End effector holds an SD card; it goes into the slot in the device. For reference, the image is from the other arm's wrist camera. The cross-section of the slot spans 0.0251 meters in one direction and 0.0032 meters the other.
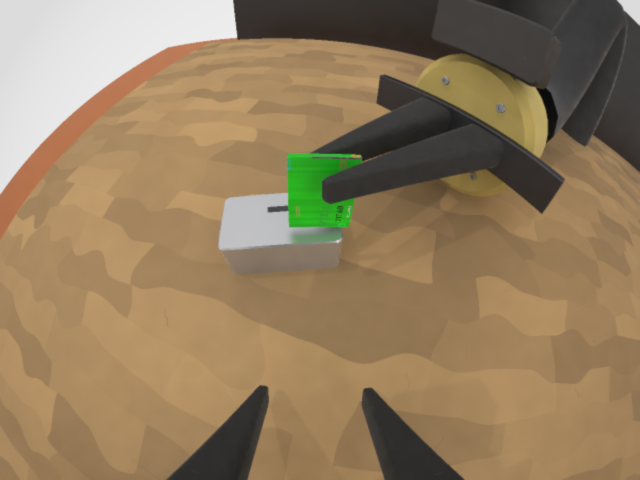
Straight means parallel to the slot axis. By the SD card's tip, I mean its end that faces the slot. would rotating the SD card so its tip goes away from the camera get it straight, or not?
yes
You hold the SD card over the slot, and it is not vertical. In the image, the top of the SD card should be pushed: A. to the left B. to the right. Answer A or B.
A
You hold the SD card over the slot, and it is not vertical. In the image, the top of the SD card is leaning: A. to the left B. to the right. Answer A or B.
B
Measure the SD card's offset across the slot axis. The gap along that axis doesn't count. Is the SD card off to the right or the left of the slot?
It's off to the right.
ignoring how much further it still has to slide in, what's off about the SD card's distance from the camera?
it's too close
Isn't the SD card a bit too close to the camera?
Yes
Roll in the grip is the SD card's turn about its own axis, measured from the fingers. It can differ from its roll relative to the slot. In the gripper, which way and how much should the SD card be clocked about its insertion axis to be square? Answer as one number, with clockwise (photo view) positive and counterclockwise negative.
-30°
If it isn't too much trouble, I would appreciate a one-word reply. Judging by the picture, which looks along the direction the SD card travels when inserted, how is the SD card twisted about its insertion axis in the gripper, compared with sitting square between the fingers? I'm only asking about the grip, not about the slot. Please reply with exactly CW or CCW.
CW
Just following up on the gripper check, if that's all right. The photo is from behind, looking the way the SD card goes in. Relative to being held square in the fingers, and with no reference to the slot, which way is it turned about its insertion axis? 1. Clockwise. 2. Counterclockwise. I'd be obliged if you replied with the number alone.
1
